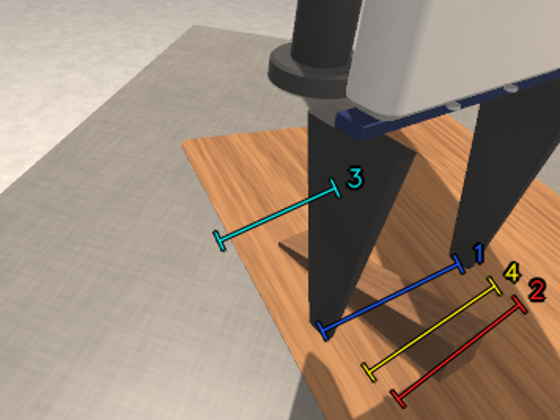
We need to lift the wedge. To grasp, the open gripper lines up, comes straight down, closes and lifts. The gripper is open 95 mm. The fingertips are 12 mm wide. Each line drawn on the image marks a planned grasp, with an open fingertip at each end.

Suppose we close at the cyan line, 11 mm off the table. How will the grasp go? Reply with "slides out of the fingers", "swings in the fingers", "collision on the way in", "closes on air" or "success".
closes on air
